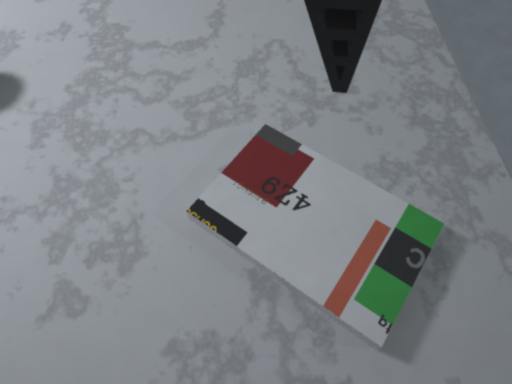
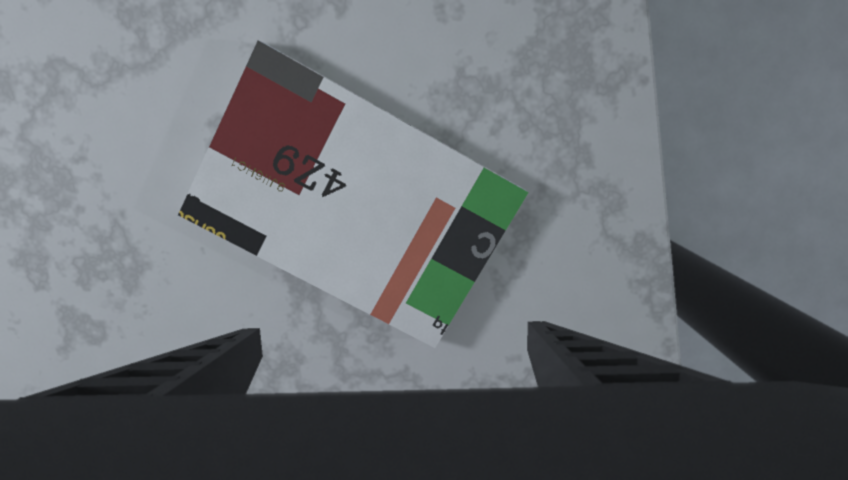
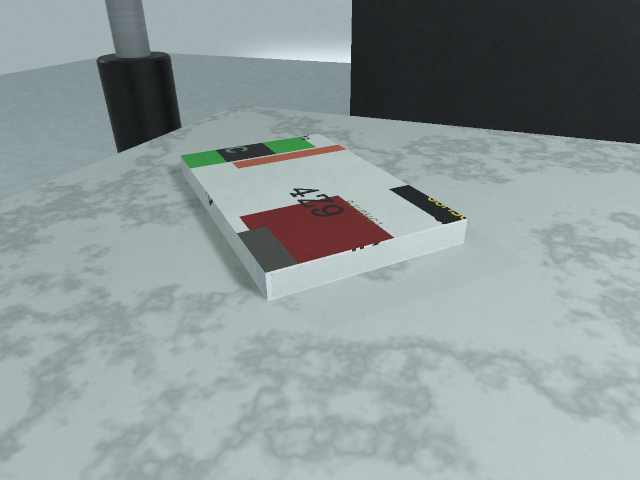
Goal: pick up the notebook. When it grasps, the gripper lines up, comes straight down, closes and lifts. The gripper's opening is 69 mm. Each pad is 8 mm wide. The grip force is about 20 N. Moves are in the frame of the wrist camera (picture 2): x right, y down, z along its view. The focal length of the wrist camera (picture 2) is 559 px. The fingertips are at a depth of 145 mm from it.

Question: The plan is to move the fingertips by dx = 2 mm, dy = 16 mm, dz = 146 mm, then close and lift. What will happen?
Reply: It slips out as the fingers close.
